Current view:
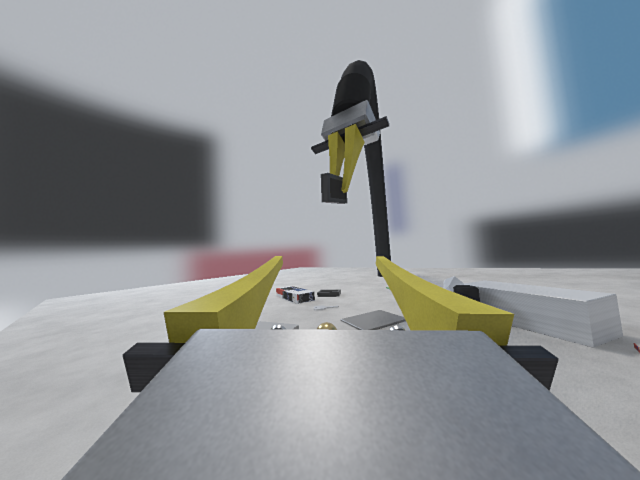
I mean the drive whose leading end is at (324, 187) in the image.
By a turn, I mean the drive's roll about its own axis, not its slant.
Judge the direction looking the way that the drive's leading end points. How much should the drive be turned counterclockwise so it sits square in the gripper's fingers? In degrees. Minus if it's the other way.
-6.3
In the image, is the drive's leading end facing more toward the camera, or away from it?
Toward
